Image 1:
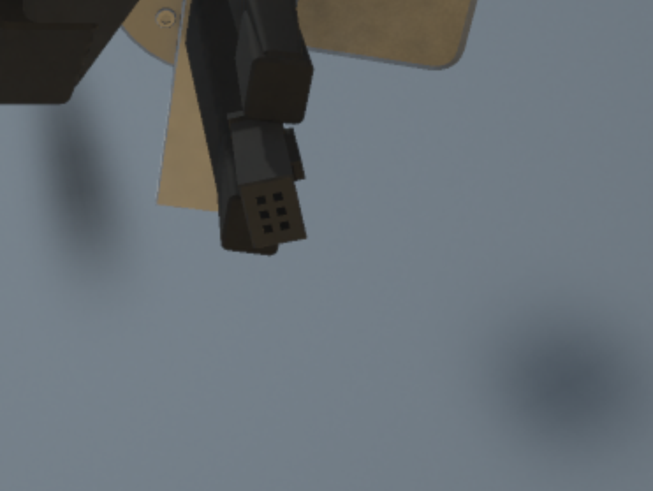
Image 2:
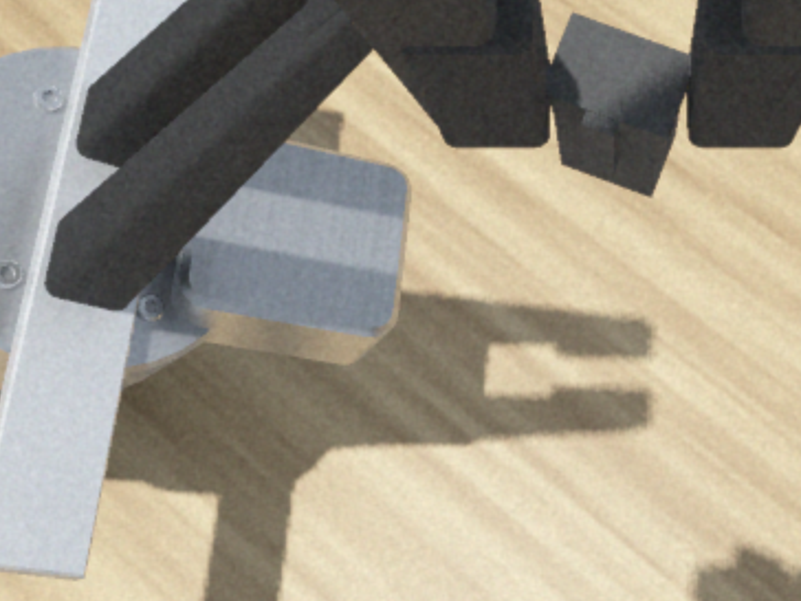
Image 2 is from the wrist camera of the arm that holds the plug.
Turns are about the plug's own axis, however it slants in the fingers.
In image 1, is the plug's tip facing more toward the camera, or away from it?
toward
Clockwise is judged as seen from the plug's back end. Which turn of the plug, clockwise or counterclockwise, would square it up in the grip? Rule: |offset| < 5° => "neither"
counterclockwise
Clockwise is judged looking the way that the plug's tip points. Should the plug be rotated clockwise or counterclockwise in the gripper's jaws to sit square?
counterclockwise
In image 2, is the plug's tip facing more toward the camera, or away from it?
away
